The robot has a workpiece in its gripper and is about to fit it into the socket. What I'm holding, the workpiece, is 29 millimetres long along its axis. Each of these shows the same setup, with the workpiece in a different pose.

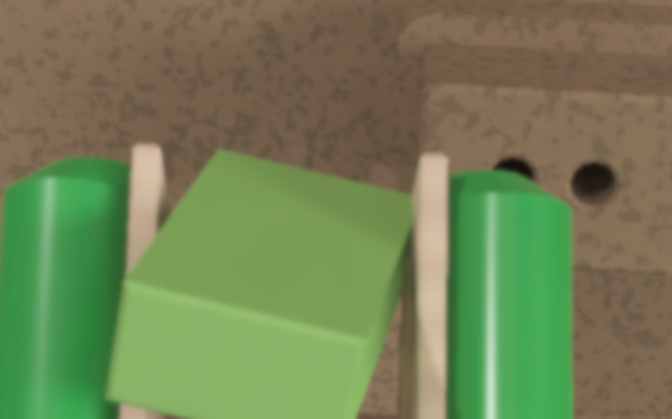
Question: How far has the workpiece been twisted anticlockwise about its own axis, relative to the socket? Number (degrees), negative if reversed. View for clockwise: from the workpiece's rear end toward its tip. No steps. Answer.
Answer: -8.8
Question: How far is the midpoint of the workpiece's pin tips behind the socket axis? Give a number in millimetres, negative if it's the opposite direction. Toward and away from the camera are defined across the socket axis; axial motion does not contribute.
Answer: -3.3
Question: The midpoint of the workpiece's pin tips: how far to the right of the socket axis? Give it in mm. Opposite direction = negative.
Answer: -12.8
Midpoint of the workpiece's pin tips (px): (338, 171)
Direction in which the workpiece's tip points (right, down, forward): [0.15, -0.41, 0.90]

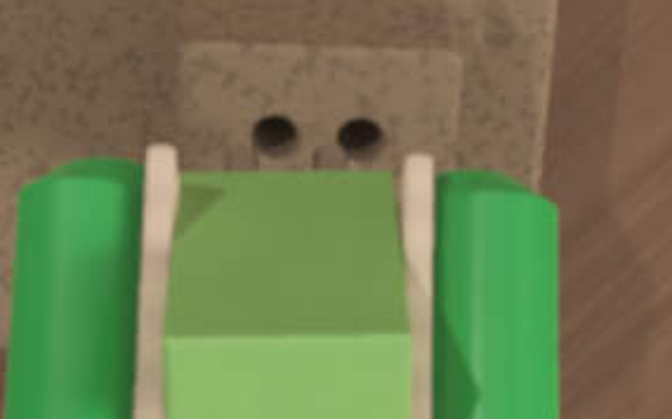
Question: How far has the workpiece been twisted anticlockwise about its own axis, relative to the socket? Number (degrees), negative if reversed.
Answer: 2.4
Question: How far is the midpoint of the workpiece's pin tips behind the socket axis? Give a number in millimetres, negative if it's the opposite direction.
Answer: -0.8
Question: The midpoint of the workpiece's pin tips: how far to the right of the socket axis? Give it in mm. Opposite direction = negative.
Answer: -1.8
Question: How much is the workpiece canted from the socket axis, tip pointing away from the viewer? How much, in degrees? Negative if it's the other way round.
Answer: 2.6
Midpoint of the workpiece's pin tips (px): (285, 159)
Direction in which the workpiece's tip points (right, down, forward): [-0.04, -0.47, 0.88]

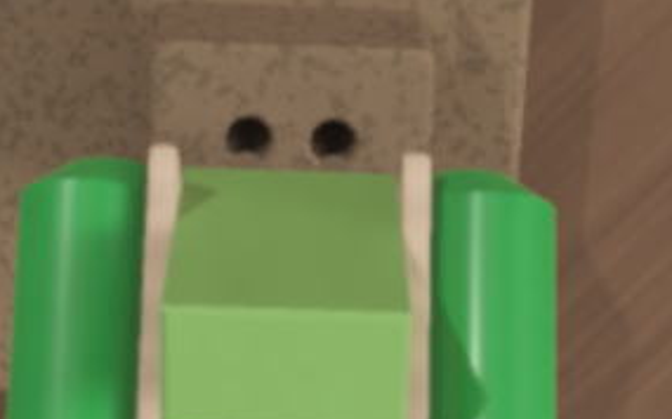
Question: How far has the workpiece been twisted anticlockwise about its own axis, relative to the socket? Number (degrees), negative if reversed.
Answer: 0.0
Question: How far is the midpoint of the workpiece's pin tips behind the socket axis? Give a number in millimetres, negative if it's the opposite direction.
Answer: 0.0
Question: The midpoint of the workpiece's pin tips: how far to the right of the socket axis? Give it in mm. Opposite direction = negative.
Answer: 0.0
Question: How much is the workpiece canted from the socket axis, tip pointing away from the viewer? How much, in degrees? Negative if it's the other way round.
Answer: 0.0
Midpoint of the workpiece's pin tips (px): (290, 170)
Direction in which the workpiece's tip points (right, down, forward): [-0.03, -0.41, 0.91]
